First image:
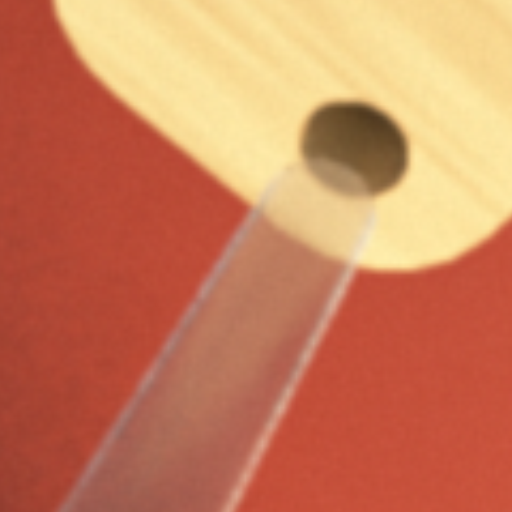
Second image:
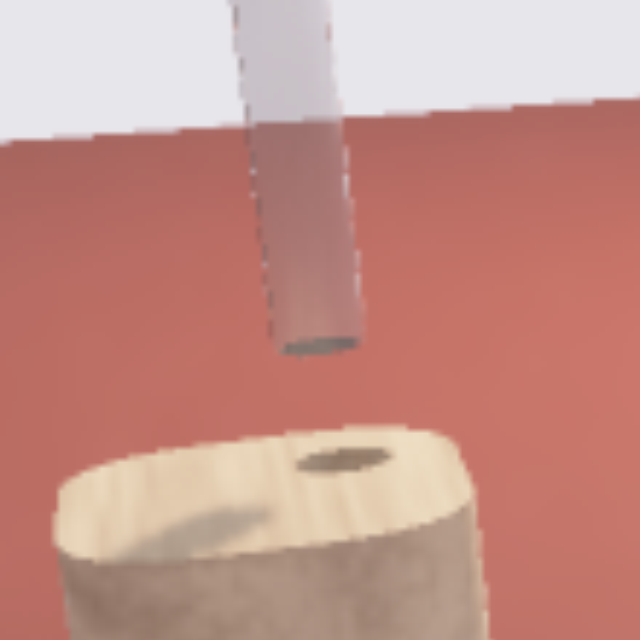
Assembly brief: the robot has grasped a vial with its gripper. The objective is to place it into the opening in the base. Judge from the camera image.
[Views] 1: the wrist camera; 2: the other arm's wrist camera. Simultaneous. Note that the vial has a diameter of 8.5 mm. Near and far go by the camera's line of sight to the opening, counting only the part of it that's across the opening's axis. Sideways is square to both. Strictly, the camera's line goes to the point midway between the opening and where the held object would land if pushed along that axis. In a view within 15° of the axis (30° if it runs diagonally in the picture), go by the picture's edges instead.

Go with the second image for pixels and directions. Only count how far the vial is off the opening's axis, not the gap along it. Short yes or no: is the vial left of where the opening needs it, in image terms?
Yes
